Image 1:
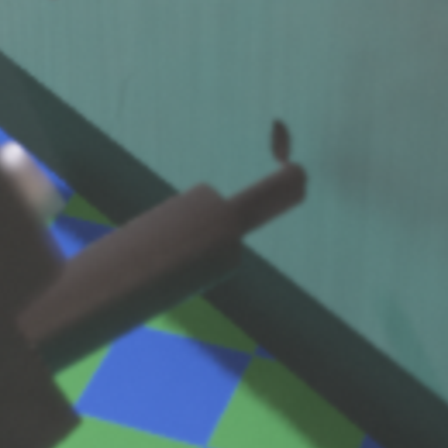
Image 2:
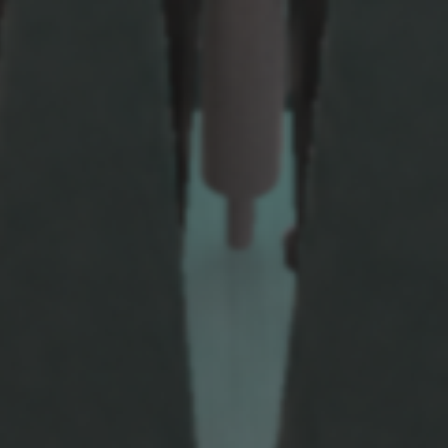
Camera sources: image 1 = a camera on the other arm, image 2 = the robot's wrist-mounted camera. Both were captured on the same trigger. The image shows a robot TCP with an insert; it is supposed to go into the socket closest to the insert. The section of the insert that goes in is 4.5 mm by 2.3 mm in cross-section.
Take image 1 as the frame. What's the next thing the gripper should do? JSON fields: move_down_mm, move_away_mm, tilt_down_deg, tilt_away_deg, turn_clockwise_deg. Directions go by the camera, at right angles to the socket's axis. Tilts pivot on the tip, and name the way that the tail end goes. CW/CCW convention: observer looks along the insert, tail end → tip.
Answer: {"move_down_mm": -3.7, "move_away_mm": 3.2, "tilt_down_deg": -3, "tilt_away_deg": -3, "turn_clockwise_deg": -8}
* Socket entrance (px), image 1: (280, 143)
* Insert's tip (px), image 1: (298, 181)
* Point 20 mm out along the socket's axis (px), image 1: (94, 231)
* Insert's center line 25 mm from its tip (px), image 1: (58, 319)
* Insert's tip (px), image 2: (240, 229)
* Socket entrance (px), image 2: (298, 248)
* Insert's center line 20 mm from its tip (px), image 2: (243, 59)
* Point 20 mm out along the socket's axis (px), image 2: (308, 95)
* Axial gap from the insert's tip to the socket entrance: 2.1 mm
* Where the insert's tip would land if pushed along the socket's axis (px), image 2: (239, 245)
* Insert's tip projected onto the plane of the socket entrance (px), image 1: (317, 172)
